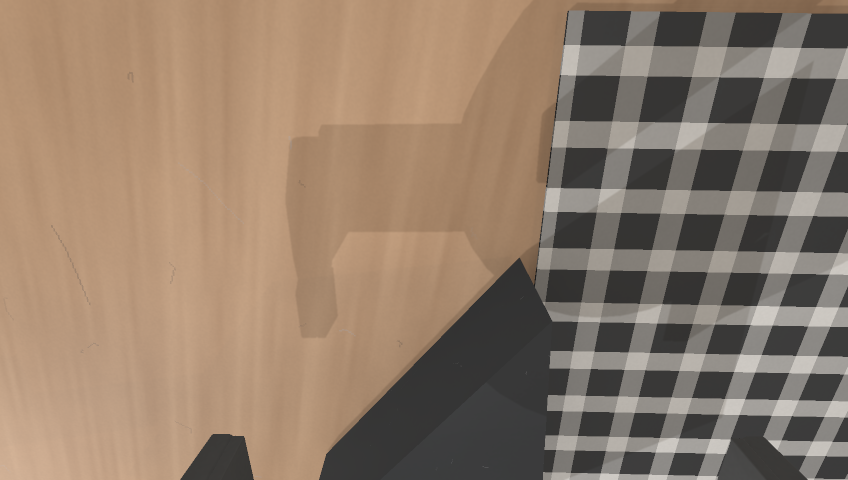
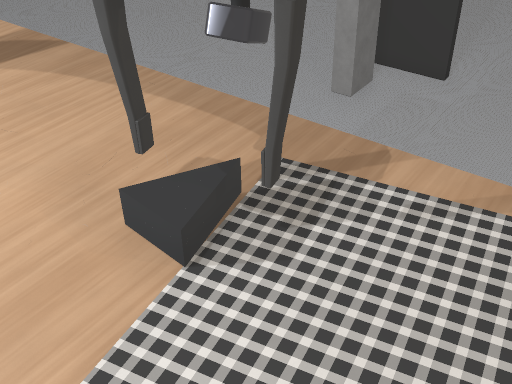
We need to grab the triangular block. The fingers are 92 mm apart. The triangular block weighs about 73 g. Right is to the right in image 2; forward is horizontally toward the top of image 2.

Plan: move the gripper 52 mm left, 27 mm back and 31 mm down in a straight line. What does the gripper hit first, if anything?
The triangular block
